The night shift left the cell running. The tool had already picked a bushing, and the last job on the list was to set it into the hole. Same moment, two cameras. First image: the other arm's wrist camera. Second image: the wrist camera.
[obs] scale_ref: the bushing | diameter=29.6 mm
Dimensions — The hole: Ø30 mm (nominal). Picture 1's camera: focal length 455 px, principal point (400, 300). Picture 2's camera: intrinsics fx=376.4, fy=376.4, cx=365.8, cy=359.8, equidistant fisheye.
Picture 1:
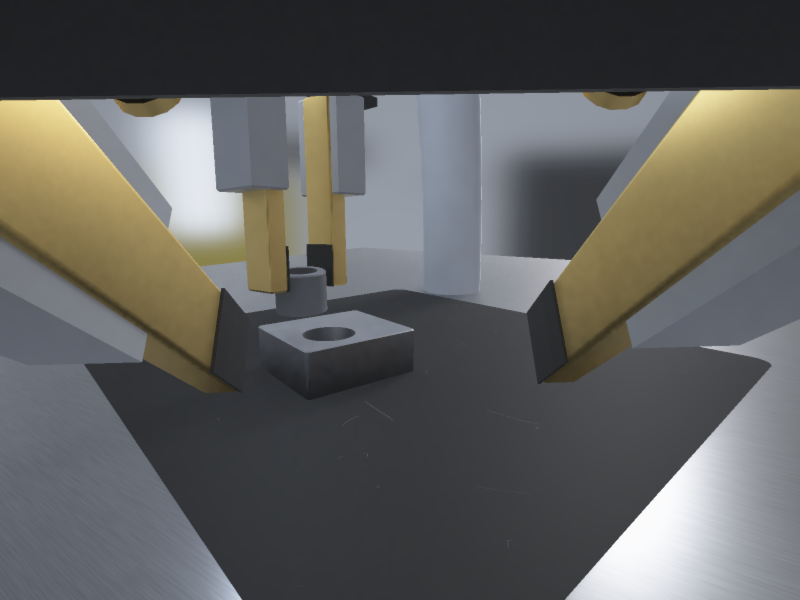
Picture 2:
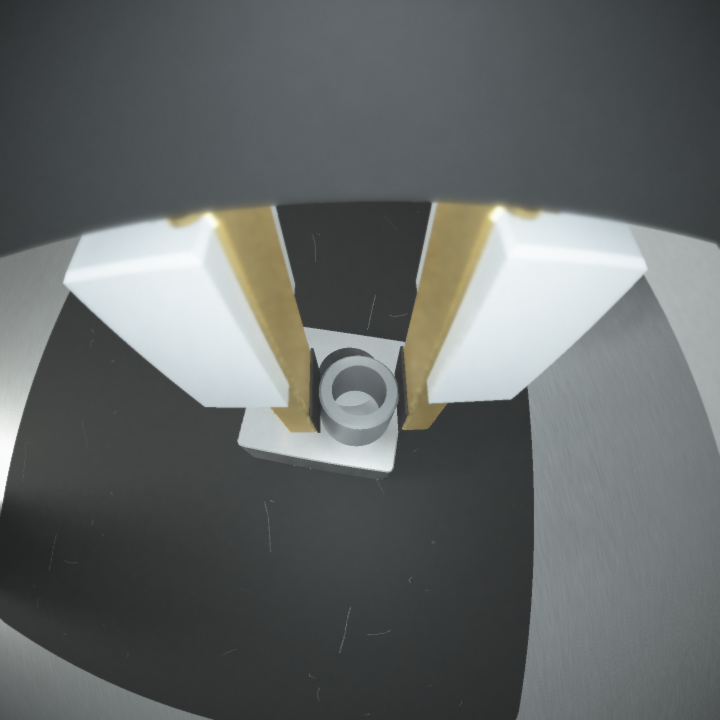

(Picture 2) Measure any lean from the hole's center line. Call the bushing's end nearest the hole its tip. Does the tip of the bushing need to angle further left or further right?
Further right
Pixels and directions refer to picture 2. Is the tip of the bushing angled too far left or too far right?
Too far left
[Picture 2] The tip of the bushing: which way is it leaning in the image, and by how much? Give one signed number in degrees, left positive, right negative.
2°
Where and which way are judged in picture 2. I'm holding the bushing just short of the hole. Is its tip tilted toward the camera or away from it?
Toward the camera.
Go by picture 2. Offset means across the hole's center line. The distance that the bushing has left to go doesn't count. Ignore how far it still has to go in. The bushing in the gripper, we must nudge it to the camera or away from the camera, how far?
Away from the camera, 21 mm.
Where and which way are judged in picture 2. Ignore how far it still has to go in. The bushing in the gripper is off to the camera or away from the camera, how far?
To the camera, 21 mm.
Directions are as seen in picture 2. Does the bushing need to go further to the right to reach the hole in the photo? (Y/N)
N
